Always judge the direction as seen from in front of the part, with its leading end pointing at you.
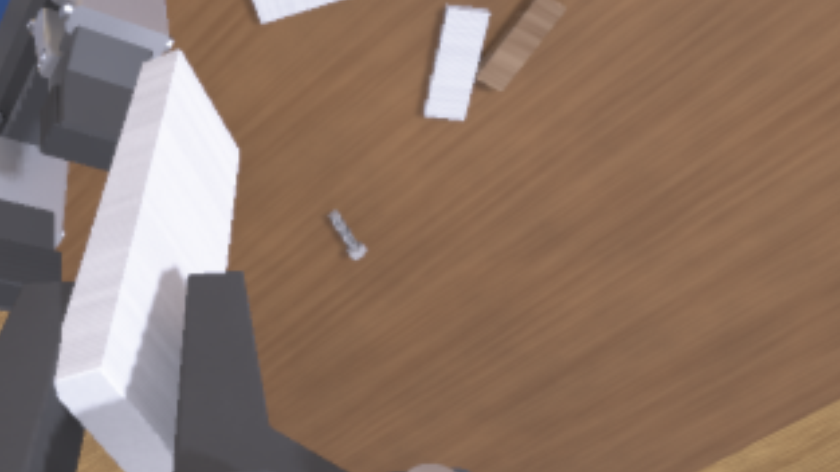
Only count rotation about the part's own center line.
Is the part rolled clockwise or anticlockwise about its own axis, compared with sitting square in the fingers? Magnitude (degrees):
22° clockwise
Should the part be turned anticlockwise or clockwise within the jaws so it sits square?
anticlockwise
